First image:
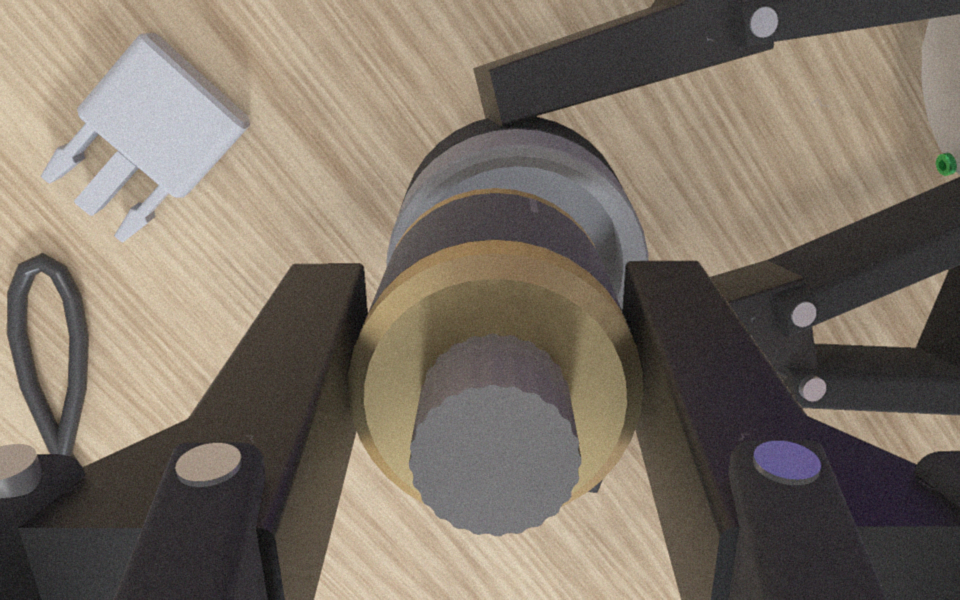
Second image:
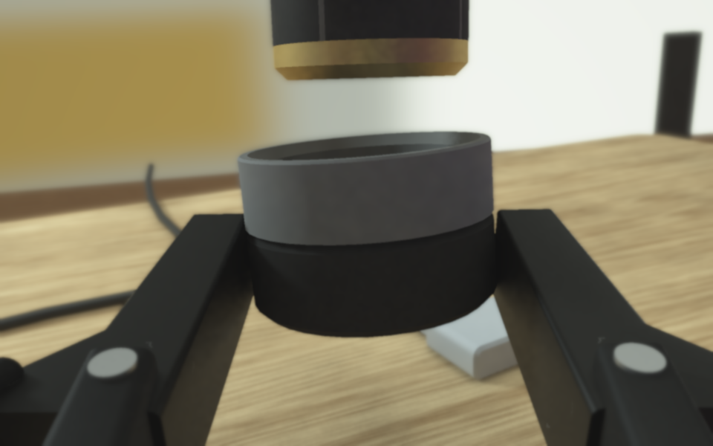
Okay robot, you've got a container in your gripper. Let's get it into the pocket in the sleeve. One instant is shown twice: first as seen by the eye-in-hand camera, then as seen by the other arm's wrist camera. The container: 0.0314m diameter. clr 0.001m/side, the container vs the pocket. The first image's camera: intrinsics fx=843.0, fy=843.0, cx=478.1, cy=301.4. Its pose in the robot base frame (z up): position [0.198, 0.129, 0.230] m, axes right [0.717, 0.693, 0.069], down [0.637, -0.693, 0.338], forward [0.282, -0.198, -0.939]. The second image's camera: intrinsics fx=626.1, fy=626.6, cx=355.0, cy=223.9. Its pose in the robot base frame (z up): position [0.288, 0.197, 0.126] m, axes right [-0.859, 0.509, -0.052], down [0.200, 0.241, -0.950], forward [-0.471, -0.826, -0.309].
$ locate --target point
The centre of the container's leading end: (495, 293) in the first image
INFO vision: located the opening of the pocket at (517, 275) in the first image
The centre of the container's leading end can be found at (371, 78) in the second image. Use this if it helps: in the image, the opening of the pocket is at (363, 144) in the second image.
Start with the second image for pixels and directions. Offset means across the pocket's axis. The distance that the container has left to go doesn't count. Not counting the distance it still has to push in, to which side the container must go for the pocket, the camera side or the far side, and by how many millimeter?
To the camera side, 3.0 mm.
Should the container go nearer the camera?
Yes
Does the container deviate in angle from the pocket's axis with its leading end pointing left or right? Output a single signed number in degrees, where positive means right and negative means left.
-3
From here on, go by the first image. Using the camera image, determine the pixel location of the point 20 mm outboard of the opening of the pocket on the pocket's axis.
(520, 329)
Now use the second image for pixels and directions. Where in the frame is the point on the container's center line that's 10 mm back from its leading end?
(369, 14)
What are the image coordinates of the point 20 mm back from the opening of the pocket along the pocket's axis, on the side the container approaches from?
(353, 15)
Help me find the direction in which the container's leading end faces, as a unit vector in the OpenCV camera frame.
[0.03, 0.97, 0.23]
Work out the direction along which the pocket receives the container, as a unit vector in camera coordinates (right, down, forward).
[0.08, 0.97, 0.21]
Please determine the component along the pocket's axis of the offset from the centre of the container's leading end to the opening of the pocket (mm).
10.3
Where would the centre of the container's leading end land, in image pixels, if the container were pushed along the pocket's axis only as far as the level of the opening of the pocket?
(375, 141)
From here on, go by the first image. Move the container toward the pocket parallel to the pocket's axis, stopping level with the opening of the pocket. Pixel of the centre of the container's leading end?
(495, 267)
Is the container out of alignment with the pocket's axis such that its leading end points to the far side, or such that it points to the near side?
far side
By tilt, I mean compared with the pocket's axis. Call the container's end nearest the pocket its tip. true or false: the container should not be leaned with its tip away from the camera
true
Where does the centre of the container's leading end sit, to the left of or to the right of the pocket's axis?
left
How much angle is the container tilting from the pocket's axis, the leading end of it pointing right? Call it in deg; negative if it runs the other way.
0
